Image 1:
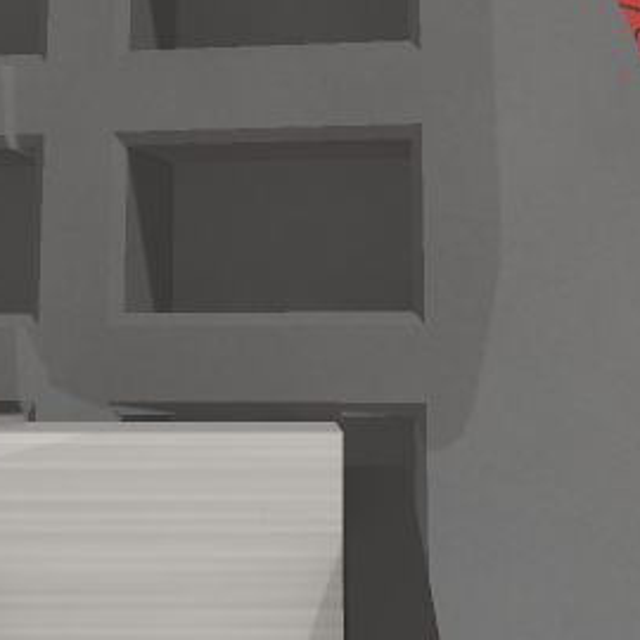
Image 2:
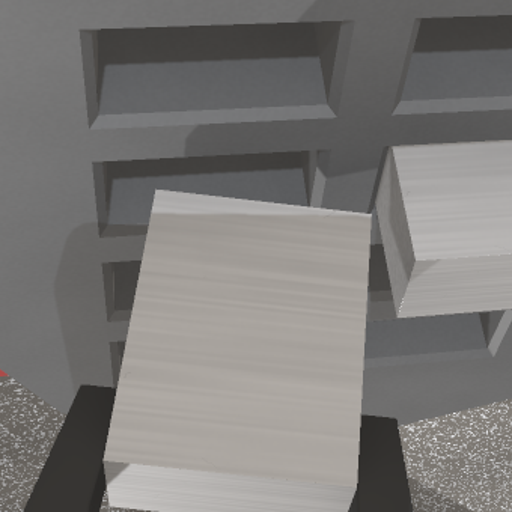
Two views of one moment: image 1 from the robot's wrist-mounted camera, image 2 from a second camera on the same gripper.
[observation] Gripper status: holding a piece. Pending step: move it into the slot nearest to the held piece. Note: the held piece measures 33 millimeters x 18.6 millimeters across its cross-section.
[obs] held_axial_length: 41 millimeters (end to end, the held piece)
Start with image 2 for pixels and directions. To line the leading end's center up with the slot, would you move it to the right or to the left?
Left
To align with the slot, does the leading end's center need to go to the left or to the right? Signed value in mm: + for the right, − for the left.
-7
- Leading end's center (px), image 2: (260, 232)
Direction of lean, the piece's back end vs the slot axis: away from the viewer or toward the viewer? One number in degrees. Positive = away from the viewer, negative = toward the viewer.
-0.3
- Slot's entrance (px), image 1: (262, 506)
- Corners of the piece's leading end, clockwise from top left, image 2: (155, 189), (371, 214), (356, 272), (157, 249)
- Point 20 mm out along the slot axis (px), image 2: (221, 307)
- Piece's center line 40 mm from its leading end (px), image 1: (149, 544)
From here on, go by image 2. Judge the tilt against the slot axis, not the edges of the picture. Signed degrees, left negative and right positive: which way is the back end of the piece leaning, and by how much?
-11.8°
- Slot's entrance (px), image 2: (211, 194)
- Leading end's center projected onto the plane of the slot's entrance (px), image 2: (255, 192)
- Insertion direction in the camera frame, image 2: [-0.14, -0.77, 0.62]
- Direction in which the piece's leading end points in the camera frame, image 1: [0.00, 0.24, 0.97]
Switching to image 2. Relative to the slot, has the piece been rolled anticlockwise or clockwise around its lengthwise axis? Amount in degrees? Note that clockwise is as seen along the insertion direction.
0.0°
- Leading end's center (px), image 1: (181, 511)
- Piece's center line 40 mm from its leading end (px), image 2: (229, 487)
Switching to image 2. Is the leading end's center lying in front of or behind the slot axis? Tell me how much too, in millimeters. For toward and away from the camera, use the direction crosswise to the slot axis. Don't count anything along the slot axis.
Behind, 1 mm
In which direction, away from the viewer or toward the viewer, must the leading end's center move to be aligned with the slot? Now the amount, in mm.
Toward, 1 mm
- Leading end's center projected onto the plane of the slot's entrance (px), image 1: (199, 505)
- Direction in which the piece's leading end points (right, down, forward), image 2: [0.07, -0.78, 0.63]
